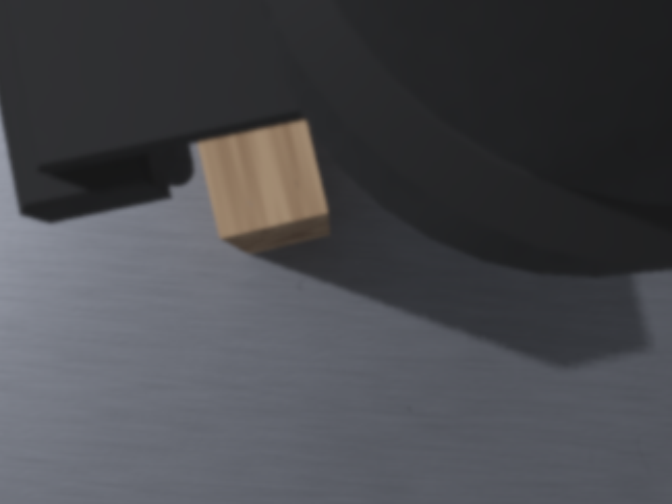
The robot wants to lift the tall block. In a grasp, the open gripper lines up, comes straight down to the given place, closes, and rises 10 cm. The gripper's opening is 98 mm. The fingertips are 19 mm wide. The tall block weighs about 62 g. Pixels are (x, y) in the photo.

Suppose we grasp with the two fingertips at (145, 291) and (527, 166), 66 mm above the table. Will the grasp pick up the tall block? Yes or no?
Yes
